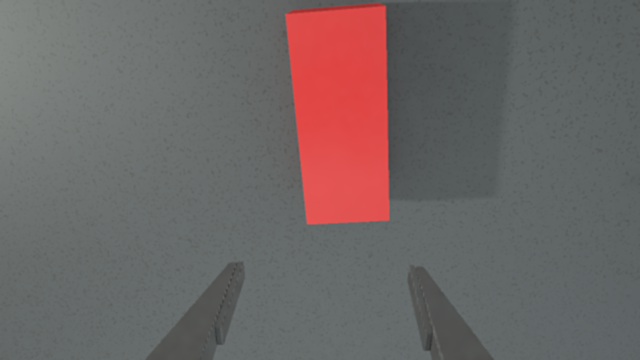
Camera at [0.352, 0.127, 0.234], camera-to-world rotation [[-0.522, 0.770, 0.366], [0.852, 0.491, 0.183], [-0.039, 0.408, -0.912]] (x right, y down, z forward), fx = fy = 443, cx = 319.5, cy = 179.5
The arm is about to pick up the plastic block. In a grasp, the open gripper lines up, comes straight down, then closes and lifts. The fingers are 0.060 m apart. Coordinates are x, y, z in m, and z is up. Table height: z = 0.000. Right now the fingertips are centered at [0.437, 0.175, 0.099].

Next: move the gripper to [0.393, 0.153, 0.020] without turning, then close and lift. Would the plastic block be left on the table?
No

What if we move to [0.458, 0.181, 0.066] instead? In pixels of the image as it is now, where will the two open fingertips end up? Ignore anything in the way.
[249, 264] and [380, 267]

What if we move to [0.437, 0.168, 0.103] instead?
[225, 267] and [393, 271]
